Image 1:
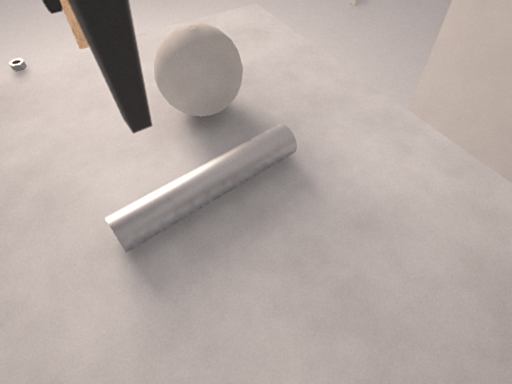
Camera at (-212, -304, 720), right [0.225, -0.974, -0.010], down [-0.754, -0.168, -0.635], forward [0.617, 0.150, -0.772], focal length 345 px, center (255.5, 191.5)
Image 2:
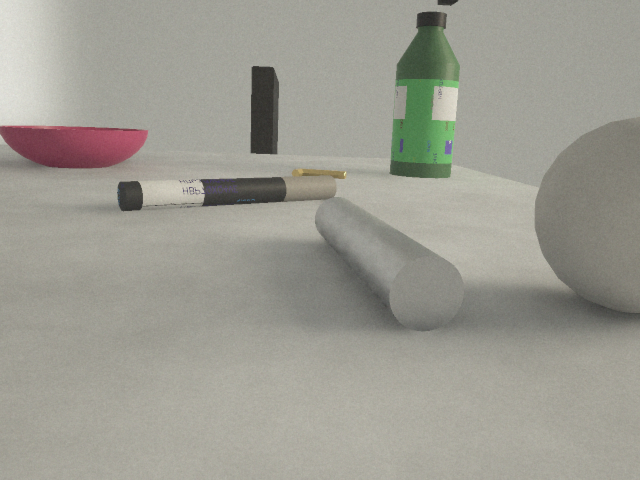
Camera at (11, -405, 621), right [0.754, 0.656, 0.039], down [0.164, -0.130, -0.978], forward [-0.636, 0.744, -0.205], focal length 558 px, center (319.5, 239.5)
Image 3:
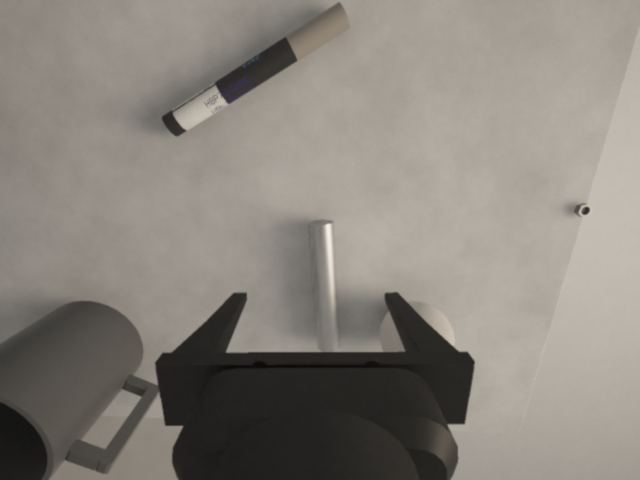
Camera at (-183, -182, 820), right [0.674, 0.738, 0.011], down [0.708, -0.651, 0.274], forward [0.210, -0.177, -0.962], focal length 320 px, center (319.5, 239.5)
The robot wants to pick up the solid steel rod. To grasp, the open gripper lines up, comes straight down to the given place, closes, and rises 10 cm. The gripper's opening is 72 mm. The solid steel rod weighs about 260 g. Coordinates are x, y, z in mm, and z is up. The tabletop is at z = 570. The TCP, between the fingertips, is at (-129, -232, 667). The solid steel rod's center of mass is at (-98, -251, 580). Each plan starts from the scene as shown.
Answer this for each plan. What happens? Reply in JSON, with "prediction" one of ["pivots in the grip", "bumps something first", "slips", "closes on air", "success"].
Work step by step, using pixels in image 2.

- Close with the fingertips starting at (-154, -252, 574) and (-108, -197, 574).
Open fingertips: (255, 237) and (423, 238)
Their height above the table: 4 mm
Way in: clear.
The fingers overlap it by 16 mm from their tips.
Width at the pads: 19 mm
Once gripped, the pads press on it head-on.
Weight: about 260 g
Center of mass: (369, 246), 42 mm horizontally from the middle of where it's gripped
The pads can hold that.
Answer: {"prediction": "success"}

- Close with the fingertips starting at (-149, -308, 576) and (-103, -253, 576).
Open fingertips: (139, 256) and (353, 256)
Their height above the table: 6 mm
Way in: a finger hits the solid steel rod at (367, 217).
Answer: {"prediction": "bumps something first"}

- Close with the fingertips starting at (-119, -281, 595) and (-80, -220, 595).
Open fingertips: (264, 204) and (462, 203)
Their height above the table: 25 mm
Way in: clear.
Between the pads: nothing. They close 5 mm short of it.
Answer: {"prediction": "closes on air"}
